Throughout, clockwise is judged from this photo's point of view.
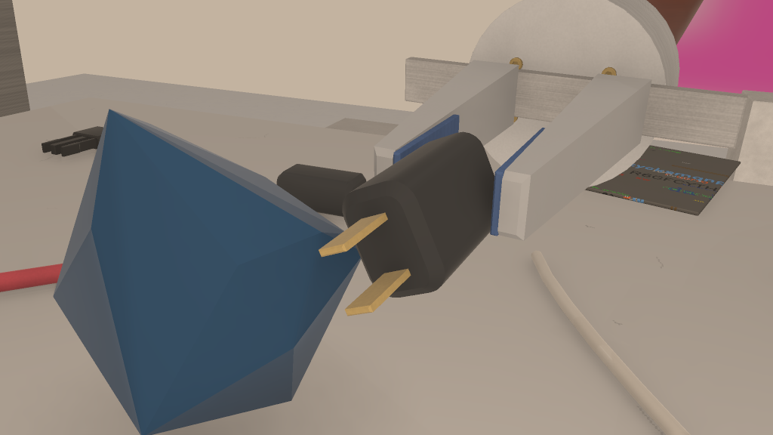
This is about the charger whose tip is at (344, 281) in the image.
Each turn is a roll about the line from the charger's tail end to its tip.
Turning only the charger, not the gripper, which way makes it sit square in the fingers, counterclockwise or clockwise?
clockwise
